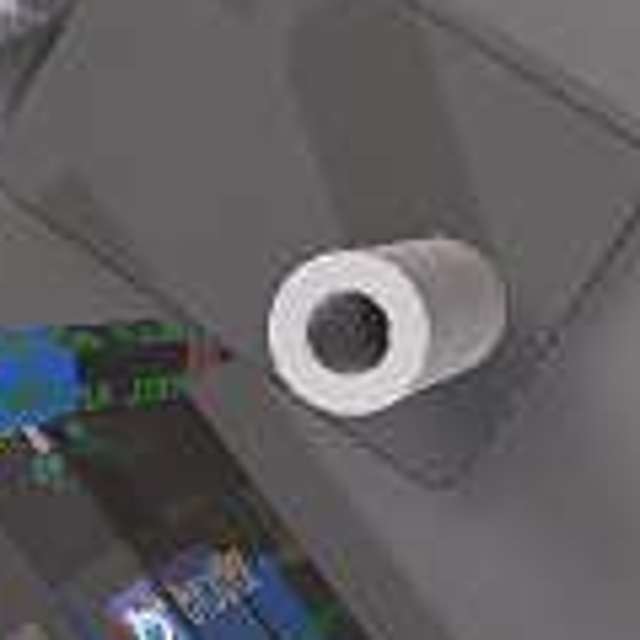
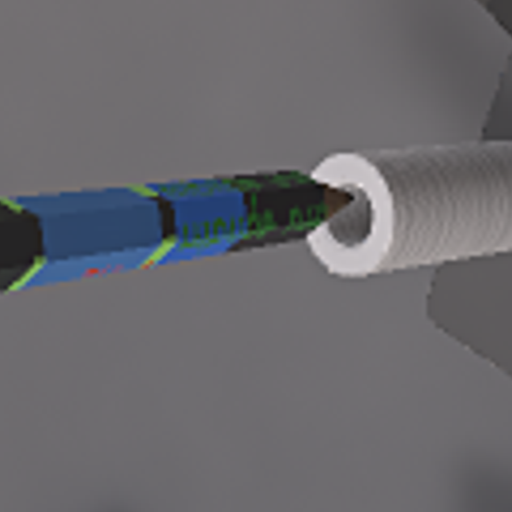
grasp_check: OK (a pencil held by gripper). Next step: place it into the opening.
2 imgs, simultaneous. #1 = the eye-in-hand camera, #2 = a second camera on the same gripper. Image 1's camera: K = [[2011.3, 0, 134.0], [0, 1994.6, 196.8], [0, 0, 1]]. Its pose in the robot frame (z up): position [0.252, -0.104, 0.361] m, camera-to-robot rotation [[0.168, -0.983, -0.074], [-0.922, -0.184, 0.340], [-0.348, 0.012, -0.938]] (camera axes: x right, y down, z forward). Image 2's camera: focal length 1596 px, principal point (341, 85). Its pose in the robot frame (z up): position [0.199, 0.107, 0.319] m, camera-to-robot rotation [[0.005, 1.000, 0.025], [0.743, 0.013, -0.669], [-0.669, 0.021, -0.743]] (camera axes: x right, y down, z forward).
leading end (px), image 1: (227, 356)
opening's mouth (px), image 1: (346, 333)
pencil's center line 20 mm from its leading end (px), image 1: (125, 367)
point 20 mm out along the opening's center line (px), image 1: (298, 348)
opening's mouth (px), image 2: (345, 215)
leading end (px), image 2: (352, 197)
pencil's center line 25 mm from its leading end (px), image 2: (258, 210)
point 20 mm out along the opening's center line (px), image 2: (250, 226)
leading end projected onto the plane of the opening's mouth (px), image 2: (397, 192)
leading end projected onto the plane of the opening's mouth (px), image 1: (254, 349)

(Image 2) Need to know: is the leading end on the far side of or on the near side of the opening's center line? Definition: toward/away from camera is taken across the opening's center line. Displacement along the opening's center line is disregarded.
near side

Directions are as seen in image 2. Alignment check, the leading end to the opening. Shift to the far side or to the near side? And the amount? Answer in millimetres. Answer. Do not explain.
11 mm to the far side

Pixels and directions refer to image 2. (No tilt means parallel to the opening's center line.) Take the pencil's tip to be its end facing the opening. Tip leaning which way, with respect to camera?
Away from the camera.

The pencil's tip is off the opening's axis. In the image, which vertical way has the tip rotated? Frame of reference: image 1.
Down

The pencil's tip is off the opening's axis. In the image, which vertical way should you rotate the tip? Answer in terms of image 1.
Up
